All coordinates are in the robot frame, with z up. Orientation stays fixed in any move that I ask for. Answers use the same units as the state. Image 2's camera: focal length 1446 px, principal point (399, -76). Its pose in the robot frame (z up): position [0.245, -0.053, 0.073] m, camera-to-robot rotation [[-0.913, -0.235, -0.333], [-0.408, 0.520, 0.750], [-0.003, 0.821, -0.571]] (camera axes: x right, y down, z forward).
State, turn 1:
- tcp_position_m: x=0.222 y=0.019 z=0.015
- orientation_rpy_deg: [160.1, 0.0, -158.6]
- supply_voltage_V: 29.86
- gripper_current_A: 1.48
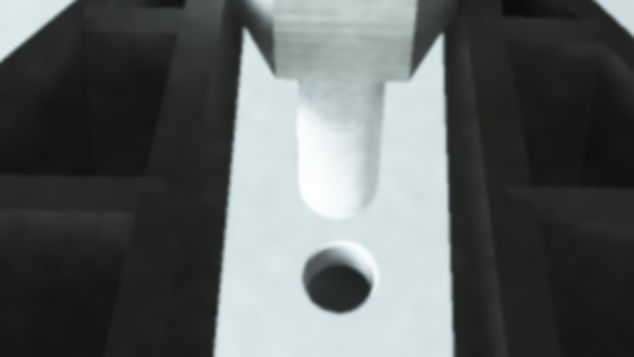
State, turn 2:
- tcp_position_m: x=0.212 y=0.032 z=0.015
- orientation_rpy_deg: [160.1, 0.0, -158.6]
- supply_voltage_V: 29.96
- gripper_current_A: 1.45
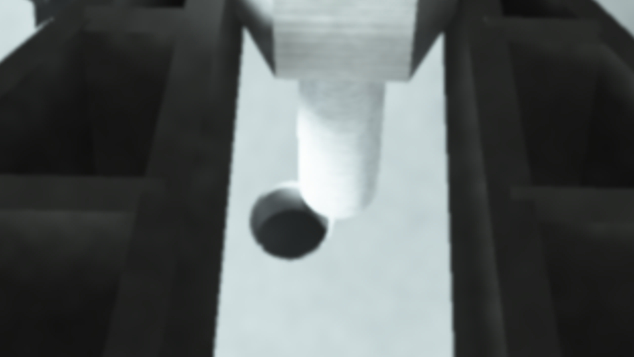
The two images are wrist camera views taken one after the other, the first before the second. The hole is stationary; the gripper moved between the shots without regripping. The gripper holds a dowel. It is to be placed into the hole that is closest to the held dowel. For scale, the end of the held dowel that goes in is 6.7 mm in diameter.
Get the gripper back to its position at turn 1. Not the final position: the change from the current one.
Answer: x=0.010 y=-0.013 z=0.000
